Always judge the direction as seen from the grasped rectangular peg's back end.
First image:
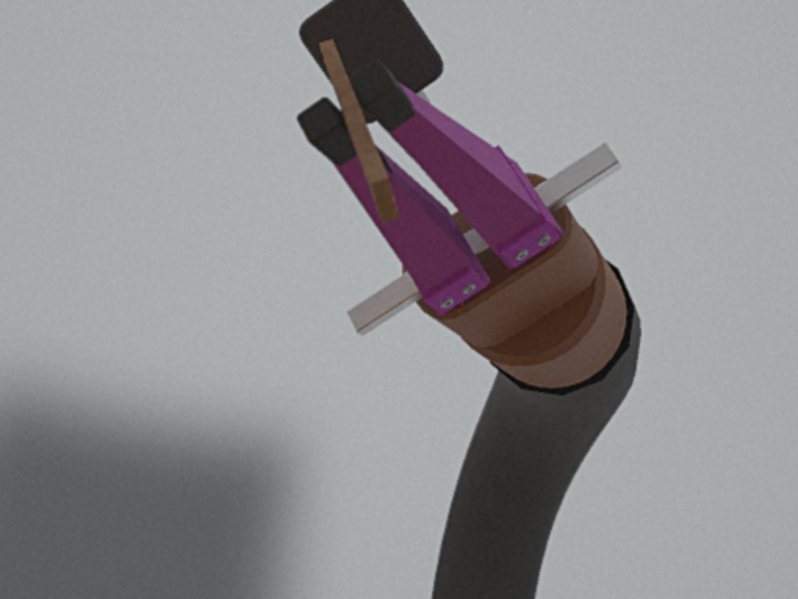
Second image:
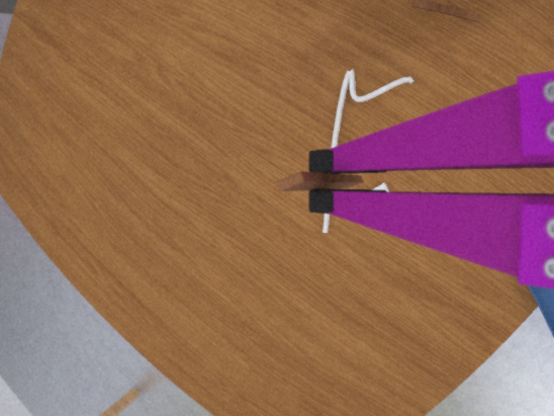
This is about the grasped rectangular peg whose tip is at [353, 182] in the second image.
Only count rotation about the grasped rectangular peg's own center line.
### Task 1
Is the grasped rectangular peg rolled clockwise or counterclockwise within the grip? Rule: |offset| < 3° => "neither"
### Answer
Counterclockwise
